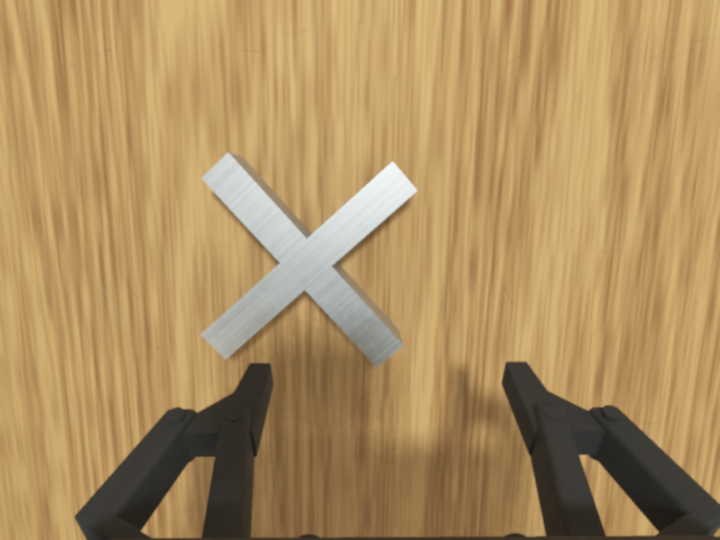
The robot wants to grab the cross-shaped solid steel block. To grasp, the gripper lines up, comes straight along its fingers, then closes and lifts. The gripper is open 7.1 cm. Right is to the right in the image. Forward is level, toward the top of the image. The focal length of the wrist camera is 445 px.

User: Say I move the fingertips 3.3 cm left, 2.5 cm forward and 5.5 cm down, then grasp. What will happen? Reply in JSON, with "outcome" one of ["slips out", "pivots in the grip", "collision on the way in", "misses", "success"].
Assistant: {"outcome": "success"}
